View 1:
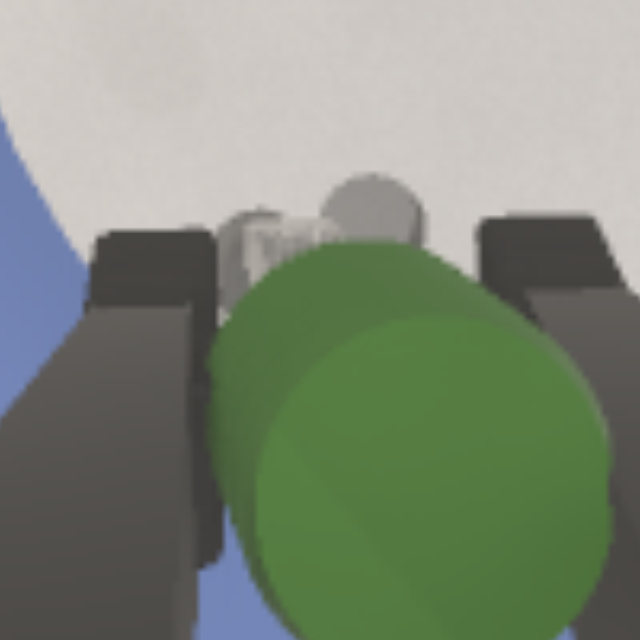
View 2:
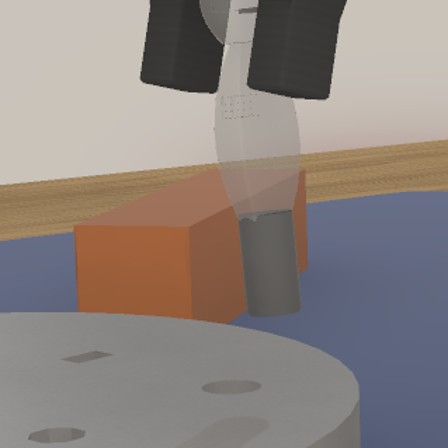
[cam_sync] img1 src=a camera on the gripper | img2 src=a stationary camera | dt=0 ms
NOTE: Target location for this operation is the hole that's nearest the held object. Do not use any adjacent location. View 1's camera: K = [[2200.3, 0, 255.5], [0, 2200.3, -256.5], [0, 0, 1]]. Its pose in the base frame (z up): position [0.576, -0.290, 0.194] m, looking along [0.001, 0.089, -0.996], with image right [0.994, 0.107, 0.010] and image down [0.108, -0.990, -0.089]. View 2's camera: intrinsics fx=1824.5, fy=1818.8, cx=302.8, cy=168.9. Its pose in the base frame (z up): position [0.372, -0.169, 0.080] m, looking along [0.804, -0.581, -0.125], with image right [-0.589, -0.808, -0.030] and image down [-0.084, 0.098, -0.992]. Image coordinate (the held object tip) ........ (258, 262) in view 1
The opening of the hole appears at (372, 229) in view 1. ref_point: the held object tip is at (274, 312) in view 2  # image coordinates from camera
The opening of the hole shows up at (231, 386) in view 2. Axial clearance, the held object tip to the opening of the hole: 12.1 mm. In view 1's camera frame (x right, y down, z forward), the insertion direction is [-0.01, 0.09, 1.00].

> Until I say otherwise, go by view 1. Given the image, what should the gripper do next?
Tilt the held object's rear end 5° to the left, pivoting on its leading end. Shift the held object 9 mm to the right and 1 mm toward the top of the picture. Then push it straight in.
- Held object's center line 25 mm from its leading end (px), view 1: (300, 319)
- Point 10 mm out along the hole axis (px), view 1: (380, 246)
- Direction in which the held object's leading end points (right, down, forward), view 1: [-0.11, 0.09, 0.99]
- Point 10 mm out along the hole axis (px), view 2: (229, 319)
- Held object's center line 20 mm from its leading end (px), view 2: (261, 172)
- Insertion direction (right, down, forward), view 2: [0.03, 0.99, 0.13]
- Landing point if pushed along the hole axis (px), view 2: (277, 396)
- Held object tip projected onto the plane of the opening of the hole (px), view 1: (256, 239)
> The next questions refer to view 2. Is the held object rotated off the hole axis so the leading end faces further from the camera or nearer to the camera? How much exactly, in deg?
4° nearer
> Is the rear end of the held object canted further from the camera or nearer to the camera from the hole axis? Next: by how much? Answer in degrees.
4° further
